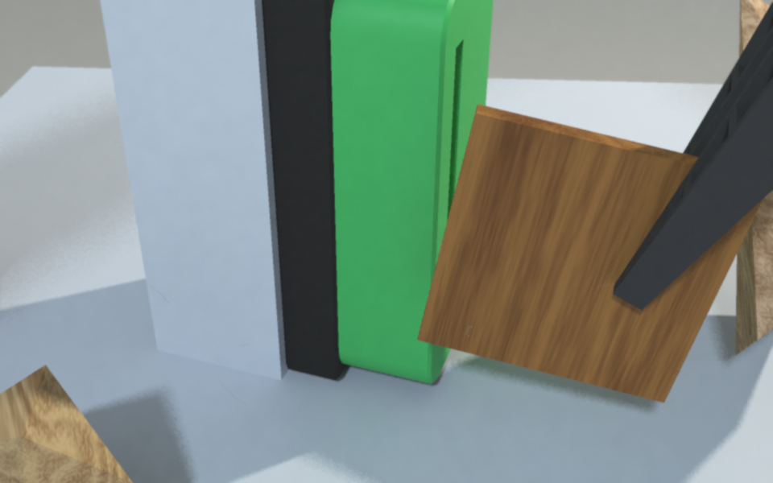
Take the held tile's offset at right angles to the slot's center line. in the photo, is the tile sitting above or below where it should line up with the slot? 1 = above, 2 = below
2
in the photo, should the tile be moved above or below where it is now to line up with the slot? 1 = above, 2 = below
1
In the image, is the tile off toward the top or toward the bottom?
Bottom
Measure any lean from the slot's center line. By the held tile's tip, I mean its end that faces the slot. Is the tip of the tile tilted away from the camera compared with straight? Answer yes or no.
no
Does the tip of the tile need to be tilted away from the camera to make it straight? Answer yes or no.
yes
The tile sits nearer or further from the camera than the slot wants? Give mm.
Nearer, 21.5 mm.
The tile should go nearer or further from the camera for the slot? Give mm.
Further, 21.5 mm.
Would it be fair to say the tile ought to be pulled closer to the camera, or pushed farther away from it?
pushed
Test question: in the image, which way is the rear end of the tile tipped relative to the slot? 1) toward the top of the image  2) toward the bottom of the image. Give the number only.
2
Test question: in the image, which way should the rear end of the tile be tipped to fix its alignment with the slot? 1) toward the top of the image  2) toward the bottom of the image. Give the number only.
1
